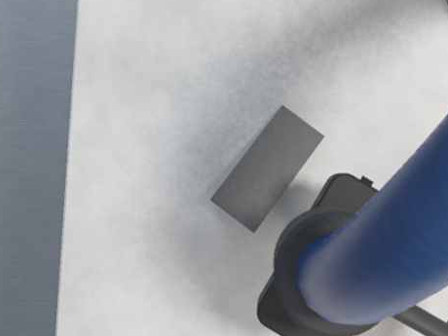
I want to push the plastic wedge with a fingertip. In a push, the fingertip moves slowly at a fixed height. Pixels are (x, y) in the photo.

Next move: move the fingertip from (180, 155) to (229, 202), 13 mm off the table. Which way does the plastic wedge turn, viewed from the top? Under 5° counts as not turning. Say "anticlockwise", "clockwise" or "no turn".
anticlockwise
